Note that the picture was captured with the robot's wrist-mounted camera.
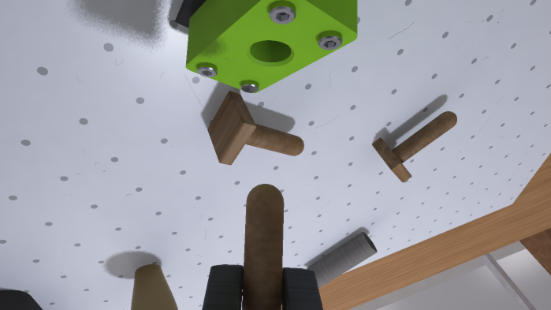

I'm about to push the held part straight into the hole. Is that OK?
No. Move the held part 5.7 mm away from the viewer. Then push it straight in.

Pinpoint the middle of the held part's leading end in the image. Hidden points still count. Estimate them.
(265, 184)

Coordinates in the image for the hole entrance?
(270, 54)

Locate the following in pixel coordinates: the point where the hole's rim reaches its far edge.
(269, 65)

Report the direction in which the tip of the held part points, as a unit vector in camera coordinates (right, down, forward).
[0.03, -0.99, 0.15]

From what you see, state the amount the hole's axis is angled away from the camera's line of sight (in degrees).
59

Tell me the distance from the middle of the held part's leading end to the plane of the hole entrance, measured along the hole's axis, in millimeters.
37.7

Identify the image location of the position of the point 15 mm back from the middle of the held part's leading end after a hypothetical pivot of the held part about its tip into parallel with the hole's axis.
(263, 246)

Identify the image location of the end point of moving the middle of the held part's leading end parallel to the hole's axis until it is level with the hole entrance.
(271, 42)
